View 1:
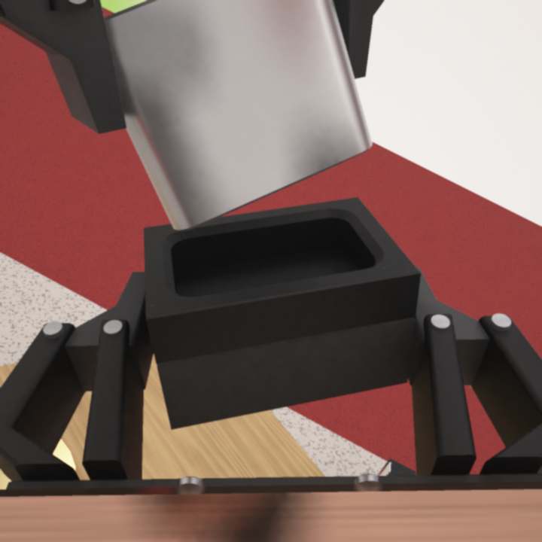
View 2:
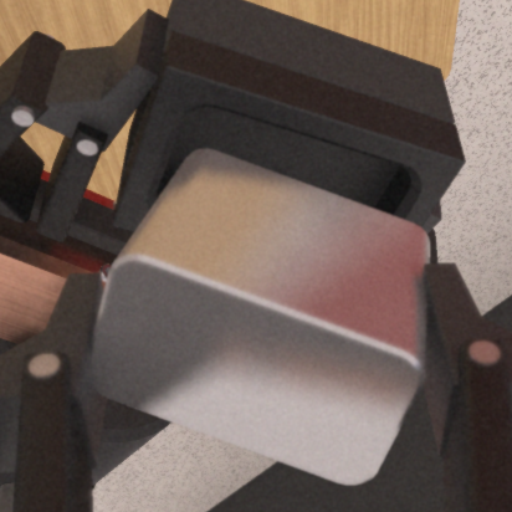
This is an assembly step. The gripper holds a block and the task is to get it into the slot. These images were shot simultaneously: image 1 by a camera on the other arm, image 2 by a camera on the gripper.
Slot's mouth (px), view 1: (269, 247)
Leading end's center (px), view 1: (265, 178)
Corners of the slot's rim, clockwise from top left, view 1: (168, 234), (344, 209), (383, 261), (174, 295)
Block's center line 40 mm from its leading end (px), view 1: (201, 11)
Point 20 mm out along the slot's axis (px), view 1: (265, 177)
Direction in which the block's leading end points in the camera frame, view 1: [0.34, 0.84, 0.42]
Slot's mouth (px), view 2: (283, 195)
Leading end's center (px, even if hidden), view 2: (291, 247)
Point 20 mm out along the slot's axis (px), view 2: (285, 259)
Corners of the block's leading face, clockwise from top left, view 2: (193, 144), (433, 232), (381, 342), (159, 260)
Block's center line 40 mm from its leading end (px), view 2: (252, 360)
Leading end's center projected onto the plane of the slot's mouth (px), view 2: (289, 188)
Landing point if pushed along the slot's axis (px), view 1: (269, 243)
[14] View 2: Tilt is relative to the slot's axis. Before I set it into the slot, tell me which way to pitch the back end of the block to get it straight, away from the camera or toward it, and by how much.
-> Away from the camera by 15.5°
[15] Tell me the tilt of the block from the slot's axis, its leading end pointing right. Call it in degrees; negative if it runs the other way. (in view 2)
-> 10.0
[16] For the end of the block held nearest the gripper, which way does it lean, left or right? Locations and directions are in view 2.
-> left
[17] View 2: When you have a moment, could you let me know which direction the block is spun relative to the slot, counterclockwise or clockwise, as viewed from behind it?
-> Counterclockwise
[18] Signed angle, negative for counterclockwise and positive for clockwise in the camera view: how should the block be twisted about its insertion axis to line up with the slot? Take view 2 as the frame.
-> 4.7°
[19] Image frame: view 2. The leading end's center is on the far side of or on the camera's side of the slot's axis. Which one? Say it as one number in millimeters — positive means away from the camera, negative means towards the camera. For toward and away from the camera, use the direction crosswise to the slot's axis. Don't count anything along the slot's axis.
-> -2
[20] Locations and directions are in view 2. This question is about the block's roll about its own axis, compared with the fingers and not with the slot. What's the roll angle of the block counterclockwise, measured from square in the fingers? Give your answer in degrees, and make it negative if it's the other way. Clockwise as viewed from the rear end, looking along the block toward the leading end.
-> -18.7
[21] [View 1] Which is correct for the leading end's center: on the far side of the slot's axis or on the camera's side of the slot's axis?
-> Far side
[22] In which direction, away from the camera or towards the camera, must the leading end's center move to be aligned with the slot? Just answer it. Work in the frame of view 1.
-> Towards
